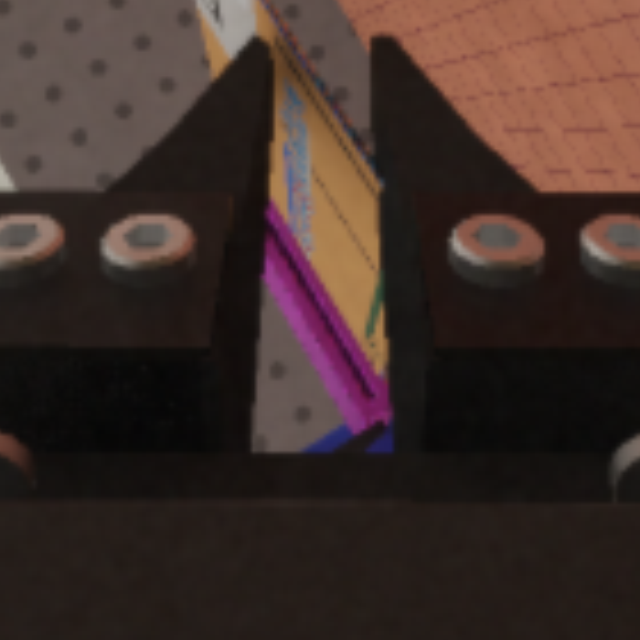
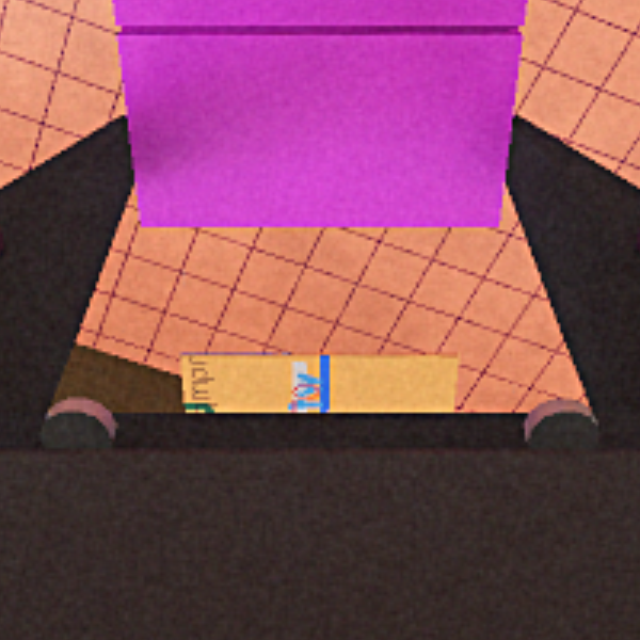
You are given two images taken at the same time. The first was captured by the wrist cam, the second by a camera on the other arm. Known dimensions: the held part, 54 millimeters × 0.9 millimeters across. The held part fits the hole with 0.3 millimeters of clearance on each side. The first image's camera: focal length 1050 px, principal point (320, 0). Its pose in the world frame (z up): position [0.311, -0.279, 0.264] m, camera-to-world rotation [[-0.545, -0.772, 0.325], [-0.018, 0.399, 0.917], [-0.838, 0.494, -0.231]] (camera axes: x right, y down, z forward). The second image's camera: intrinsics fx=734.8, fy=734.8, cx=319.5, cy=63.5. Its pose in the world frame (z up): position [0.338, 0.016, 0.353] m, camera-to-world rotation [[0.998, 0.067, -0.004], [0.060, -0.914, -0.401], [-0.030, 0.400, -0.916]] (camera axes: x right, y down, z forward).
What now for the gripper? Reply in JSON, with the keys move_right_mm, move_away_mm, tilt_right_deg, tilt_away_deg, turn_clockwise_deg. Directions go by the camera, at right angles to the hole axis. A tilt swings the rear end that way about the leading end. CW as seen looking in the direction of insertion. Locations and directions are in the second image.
{"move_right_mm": 0.0, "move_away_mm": 0.1, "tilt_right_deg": 0, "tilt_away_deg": 0, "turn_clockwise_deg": 0}
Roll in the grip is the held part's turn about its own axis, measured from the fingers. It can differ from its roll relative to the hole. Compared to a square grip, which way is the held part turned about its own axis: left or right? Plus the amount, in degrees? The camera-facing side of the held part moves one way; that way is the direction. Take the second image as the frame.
Left, 31°
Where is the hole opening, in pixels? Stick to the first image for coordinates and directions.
(301, 277)
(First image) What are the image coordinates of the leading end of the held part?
(298, 237)
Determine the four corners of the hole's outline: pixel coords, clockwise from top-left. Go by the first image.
(234, 172), (240, 169), (374, 393), (367, 397)
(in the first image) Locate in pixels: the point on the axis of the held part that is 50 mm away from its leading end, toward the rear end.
(292, 145)
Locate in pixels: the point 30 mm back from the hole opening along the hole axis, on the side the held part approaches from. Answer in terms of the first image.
(298, 241)
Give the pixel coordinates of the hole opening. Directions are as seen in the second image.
(319, 214)
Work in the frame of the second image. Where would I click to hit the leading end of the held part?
(319, 354)
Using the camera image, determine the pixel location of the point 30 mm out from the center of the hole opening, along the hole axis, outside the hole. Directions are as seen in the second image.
(319, 343)
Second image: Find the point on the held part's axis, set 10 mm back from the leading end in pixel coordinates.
(319, 391)
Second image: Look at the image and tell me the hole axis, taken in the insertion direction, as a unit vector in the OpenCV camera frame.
[0.00, -0.91, -0.42]
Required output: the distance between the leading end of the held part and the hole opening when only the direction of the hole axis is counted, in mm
33 mm
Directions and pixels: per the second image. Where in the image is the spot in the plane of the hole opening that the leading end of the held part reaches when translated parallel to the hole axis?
(319, 214)
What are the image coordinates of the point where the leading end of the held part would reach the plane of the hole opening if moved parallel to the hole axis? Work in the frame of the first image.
(301, 278)
